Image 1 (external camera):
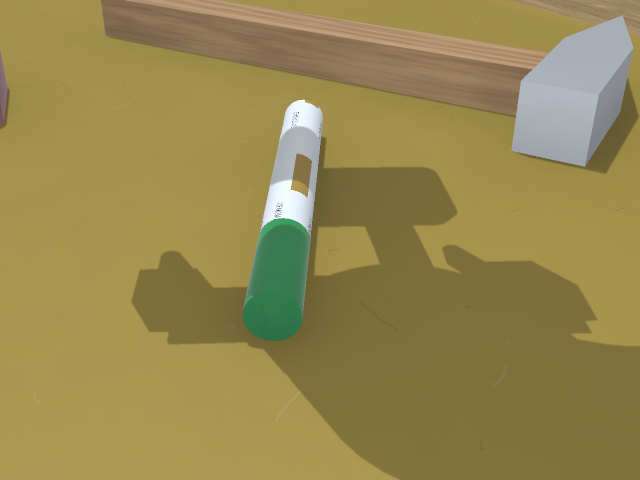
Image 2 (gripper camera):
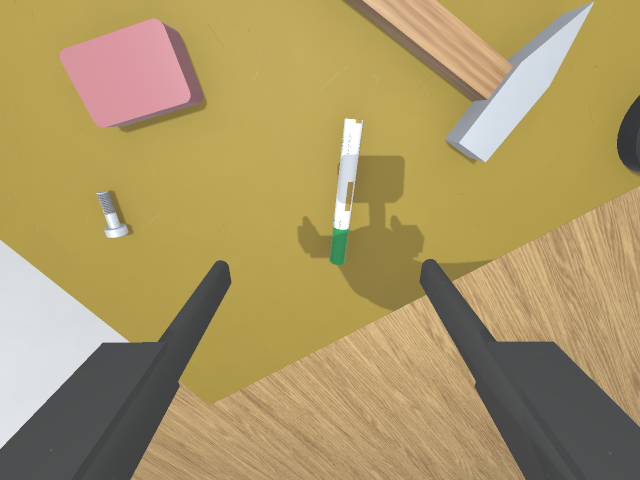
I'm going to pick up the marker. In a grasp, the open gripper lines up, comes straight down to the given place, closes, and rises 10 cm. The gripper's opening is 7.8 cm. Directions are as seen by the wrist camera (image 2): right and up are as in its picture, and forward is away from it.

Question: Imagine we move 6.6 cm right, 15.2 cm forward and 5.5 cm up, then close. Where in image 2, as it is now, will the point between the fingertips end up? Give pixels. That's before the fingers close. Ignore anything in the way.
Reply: [391, 196]

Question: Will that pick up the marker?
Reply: No
